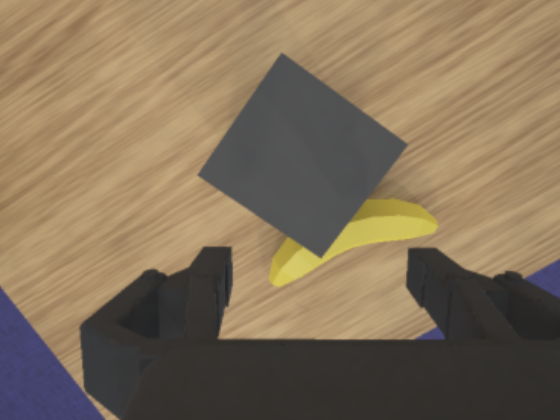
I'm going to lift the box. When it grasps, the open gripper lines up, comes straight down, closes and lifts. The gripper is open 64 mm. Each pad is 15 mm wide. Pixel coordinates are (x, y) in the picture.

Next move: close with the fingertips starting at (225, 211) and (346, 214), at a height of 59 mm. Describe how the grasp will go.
It slips out as the fingers close.
